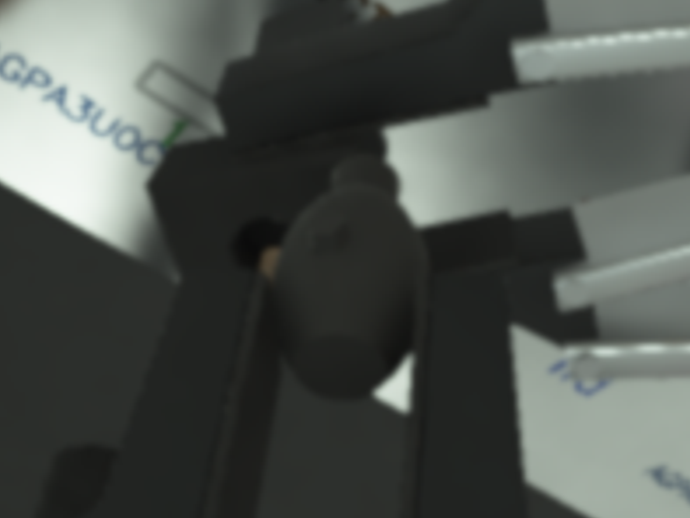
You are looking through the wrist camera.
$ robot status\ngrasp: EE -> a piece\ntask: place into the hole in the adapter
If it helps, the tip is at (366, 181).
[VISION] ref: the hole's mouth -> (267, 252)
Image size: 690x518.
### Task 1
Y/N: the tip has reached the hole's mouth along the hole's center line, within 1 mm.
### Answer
yes
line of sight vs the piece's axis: 36.4 deg
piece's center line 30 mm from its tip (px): (346, 322)
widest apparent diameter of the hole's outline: 72 px
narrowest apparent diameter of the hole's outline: 60 px
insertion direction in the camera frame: [0.07, -0.61, 0.79]
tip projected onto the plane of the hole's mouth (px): (367, 178)
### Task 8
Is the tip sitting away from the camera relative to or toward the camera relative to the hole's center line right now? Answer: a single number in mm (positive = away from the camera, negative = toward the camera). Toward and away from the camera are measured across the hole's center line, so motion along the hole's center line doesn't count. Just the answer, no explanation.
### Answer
-17.5
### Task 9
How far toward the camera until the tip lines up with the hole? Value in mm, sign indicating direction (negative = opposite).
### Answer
-17.5
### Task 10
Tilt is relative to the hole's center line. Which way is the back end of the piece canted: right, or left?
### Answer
It's canted right.
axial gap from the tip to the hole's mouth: 0.9 mm
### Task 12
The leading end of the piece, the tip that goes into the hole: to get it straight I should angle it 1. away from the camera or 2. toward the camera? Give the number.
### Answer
1
